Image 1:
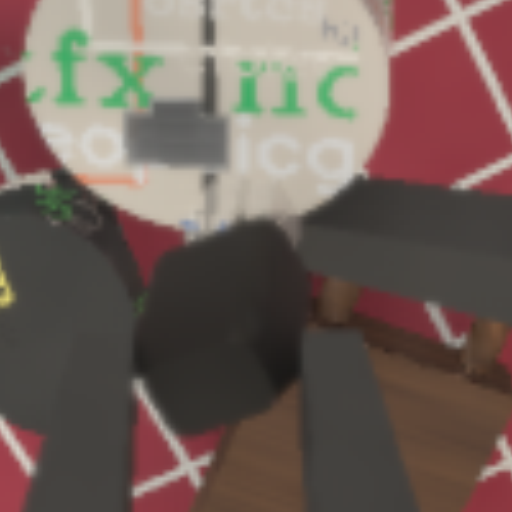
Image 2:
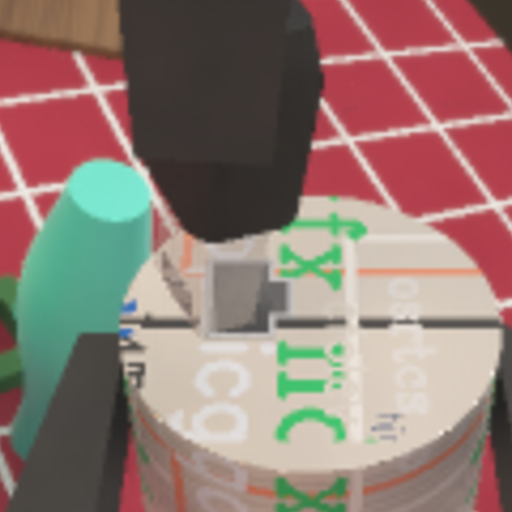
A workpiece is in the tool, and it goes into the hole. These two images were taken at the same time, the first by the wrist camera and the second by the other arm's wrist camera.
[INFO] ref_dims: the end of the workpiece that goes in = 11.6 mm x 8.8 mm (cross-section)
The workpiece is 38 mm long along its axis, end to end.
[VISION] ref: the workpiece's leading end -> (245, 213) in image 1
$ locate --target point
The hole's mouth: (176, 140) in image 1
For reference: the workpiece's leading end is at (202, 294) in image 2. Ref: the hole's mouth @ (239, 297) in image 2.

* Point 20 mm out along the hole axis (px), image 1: (154, 238)
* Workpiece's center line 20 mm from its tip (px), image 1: (227, 299)
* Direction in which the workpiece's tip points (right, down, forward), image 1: [0.15, -0.47, 0.87]
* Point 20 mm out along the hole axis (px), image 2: (234, 166)
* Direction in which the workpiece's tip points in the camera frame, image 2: [-0.15, 0.73, 0.67]
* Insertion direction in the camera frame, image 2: [0.00, 0.73, 0.69]
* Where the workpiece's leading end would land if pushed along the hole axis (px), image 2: (207, 356)
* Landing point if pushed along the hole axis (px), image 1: (252, 166)
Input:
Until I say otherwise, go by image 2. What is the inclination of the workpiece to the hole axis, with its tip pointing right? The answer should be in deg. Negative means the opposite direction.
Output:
-9
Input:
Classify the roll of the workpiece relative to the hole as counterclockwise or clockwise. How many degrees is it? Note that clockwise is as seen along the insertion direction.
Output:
Counterclockwise, 27°
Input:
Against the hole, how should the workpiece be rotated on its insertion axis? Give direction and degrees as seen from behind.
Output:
Clockwise 27°
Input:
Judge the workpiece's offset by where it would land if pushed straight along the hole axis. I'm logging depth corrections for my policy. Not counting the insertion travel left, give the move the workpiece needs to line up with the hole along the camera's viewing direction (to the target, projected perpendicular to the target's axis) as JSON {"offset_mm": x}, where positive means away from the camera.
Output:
{"offset_mm": 9.2}
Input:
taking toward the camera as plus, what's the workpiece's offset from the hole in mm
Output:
+9.2 mm
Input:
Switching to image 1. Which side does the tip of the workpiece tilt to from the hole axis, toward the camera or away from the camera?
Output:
Away
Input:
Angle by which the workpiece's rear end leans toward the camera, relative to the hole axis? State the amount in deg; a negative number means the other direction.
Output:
+9
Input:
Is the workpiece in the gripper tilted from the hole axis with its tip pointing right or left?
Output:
Right
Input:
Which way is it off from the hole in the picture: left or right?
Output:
Right
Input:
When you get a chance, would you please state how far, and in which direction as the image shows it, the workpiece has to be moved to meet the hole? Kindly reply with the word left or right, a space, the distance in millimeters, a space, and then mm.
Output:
left 9.9 mm
